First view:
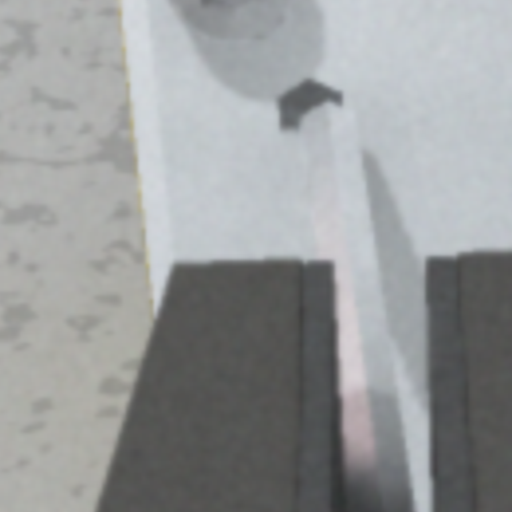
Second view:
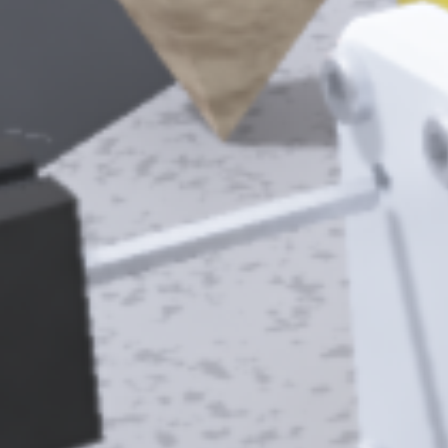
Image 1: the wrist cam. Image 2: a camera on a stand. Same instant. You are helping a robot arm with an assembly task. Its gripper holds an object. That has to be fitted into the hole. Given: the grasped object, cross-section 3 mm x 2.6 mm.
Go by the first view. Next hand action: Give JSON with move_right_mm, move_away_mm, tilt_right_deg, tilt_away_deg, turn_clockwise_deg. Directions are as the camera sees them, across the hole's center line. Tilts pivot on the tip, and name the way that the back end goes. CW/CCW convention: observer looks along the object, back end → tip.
{"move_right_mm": -0.8, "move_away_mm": -0.3, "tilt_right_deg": 0, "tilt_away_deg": 0, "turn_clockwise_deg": 0}
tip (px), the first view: (328, 127)
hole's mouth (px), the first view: (311, 112)
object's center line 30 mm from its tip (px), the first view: (376, 483)
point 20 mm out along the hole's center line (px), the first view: (337, 326)
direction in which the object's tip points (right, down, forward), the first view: [-0.06, -0.63, 0.77]
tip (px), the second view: (372, 191)
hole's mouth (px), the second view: (381, 182)
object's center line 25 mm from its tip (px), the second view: (100, 266)
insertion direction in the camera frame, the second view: [0.84, -0.20, 0.51]
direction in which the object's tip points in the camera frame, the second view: [0.84, -0.20, 0.51]
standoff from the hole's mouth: 1 mm
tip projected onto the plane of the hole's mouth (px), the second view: (386, 188)
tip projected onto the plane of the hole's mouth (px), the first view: (326, 115)
